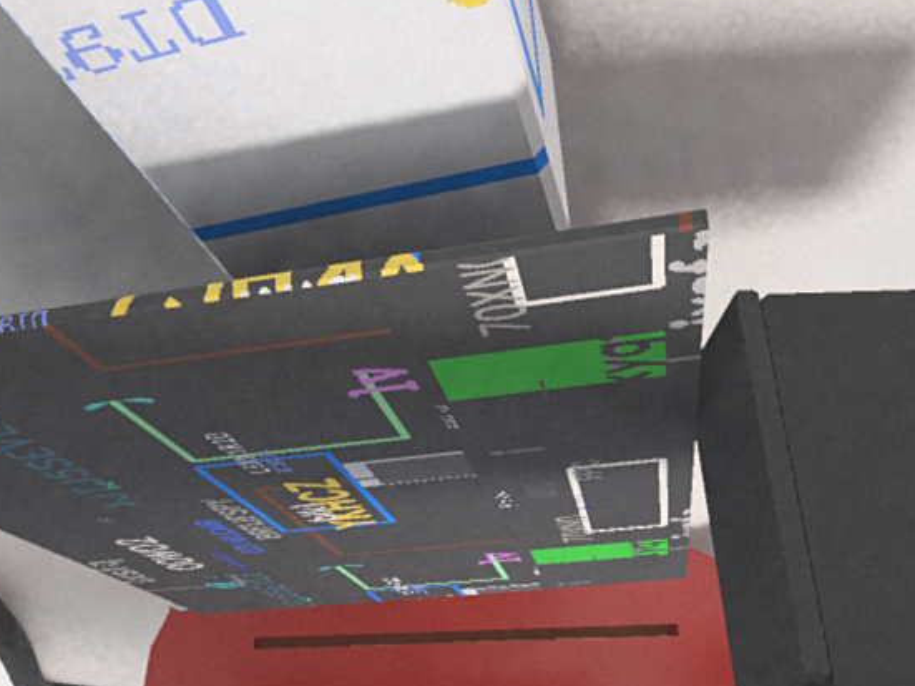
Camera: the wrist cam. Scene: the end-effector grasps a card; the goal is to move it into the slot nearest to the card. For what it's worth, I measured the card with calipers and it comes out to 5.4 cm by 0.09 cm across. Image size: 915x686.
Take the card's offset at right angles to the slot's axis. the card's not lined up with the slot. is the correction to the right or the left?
to the right
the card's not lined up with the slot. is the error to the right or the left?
to the left
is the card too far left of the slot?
yes
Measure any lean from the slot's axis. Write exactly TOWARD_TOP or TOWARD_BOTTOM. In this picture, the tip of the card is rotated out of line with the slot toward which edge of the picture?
TOWARD_TOP
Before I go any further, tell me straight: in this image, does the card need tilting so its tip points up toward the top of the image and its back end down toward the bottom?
No
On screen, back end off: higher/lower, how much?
Lower, 5°
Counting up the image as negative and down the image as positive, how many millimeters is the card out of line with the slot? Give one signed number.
+0.8 mm
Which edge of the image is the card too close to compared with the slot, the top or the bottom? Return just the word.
bottom
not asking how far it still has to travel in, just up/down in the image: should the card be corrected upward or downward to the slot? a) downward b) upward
b
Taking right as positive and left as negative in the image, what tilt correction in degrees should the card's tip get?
-10°
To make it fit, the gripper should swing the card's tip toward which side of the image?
Left
